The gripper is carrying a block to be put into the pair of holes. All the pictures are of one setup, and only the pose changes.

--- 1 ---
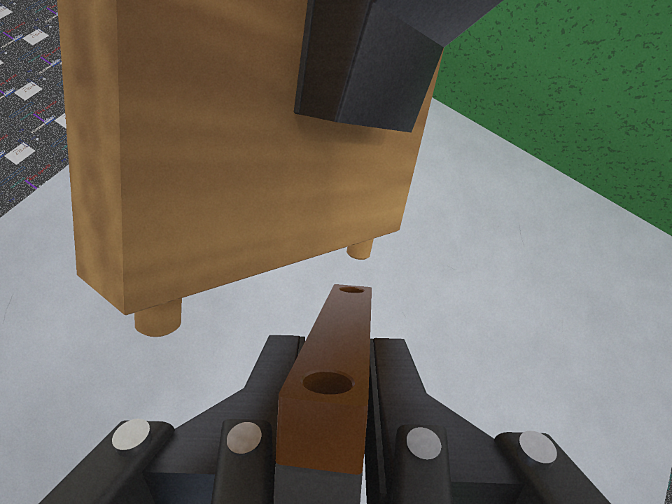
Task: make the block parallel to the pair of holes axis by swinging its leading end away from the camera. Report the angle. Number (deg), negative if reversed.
-13

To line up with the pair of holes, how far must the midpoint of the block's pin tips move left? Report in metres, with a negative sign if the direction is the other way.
-0.011

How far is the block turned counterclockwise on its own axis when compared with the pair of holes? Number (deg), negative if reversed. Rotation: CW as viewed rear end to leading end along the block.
-29

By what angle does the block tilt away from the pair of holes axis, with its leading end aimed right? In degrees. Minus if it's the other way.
-6

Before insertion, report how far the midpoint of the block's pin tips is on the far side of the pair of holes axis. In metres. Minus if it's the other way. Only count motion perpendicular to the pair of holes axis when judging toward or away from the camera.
+0.002
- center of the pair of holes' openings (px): (343, 319)

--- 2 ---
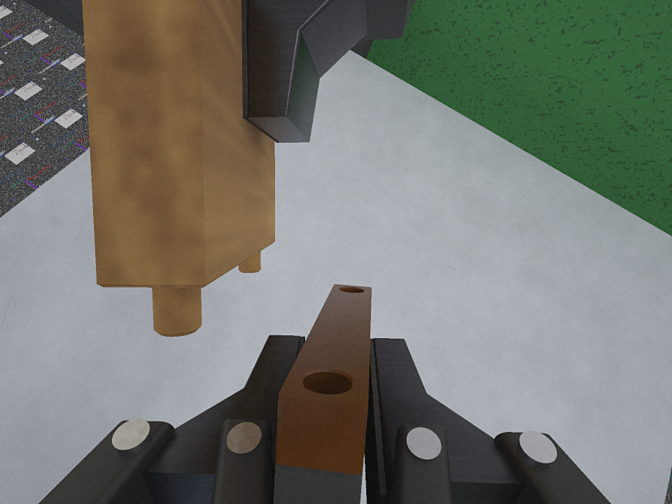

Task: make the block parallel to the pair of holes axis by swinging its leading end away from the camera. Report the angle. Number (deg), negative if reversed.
+2

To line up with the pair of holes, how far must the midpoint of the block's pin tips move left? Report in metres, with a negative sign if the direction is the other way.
-0.021

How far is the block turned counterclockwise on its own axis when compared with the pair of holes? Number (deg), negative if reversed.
+8

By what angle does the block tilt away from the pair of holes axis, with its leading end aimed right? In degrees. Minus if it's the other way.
+3

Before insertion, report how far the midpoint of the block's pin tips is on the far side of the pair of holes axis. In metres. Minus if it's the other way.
+0.006
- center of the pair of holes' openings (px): (343, 319)

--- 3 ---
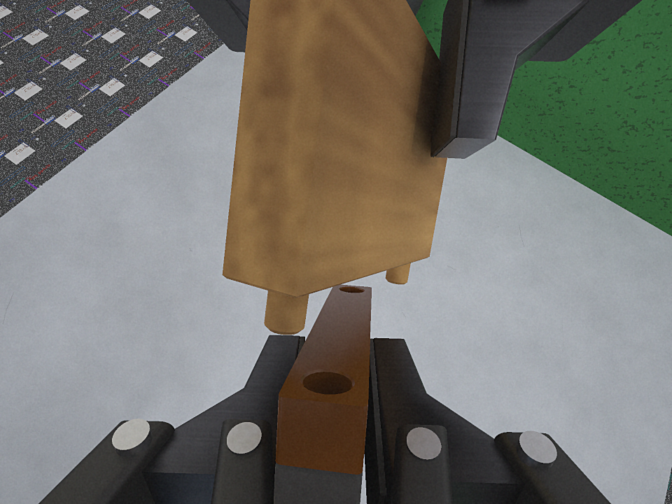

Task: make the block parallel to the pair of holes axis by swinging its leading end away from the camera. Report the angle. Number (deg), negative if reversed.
0

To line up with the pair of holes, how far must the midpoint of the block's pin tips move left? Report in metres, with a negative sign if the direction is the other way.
+0.002

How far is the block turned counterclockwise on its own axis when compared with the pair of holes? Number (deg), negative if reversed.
-22

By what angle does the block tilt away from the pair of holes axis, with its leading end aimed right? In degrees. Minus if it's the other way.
-4

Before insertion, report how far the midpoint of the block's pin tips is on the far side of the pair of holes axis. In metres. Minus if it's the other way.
+0.005
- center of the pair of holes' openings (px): (343, 319)

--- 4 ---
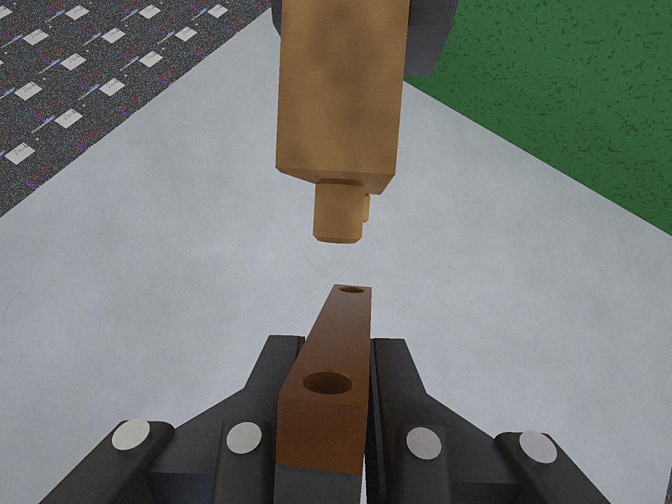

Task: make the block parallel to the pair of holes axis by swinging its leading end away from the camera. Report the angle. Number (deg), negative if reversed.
0

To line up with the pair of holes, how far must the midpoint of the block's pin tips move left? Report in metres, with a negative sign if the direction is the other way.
0.000

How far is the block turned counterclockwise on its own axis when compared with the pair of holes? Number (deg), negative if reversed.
0

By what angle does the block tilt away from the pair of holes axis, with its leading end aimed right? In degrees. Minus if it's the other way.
0

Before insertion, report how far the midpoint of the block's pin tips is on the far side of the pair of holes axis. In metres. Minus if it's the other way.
0.000
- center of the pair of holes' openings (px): (343, 319)

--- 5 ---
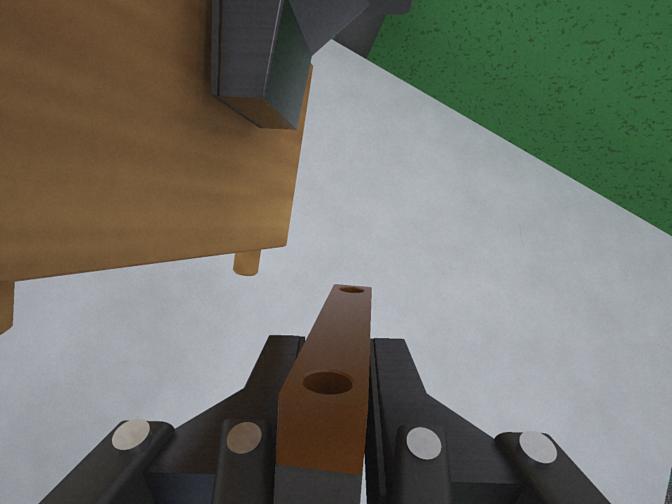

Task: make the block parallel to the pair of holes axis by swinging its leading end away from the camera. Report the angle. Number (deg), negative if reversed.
-2

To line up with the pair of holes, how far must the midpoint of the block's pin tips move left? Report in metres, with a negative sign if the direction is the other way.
-0.031

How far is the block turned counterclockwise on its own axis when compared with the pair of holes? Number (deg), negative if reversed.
-16

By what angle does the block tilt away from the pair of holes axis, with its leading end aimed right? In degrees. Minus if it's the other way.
-6
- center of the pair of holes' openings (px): (343, 319)

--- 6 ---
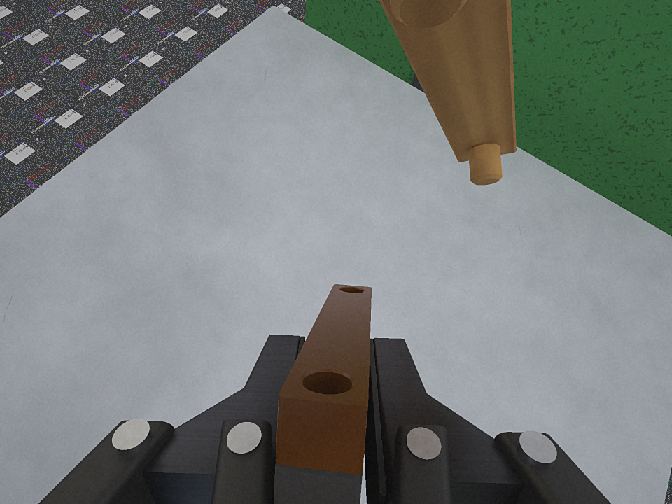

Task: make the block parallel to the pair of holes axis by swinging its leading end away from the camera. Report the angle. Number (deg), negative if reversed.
+13

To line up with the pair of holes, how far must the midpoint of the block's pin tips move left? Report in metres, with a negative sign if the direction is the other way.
+0.016

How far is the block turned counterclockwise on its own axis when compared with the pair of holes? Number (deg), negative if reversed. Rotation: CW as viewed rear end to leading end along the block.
-20

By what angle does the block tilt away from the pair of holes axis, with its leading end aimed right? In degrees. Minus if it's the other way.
+8

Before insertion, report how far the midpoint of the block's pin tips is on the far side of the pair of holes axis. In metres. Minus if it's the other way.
-0.014
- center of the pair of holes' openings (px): (343, 319)

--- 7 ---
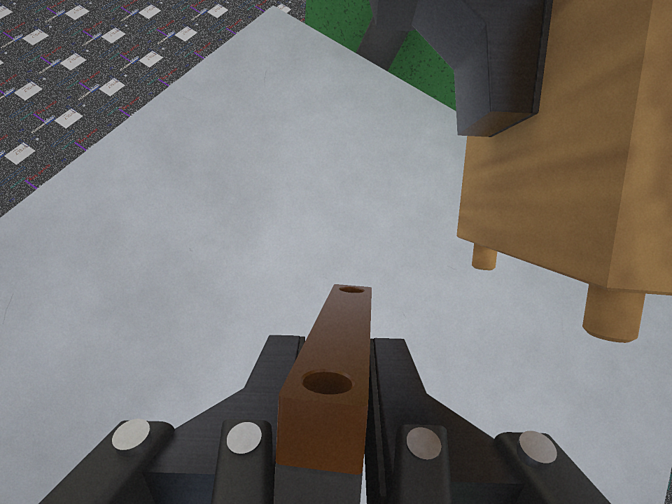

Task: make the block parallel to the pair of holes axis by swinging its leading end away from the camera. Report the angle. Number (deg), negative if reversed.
0

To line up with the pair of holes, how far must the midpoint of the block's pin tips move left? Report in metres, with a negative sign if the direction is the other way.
+0.031

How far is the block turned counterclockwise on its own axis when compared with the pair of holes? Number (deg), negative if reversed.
+2

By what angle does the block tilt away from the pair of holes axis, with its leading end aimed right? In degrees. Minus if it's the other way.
0

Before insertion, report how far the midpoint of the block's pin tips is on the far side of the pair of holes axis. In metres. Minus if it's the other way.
+0.011
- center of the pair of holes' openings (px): (343, 319)

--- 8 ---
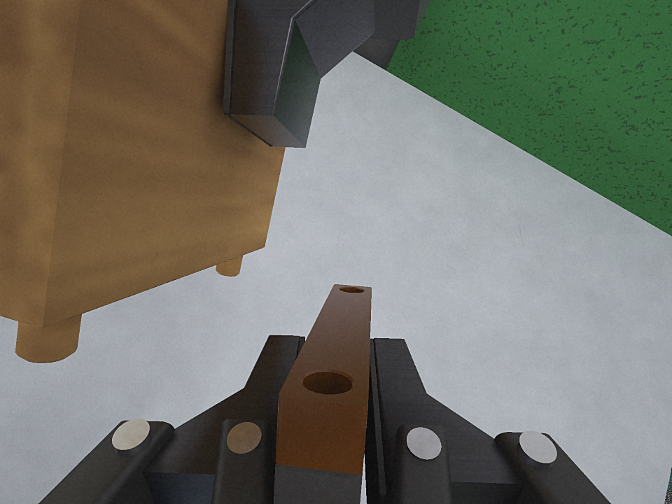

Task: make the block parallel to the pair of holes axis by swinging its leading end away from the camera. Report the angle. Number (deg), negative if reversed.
-3

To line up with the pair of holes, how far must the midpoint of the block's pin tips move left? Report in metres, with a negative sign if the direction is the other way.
-0.030

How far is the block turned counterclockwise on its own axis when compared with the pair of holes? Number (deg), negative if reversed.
-2

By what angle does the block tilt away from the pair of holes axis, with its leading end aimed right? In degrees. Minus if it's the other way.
-9
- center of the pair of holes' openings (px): (343, 319)
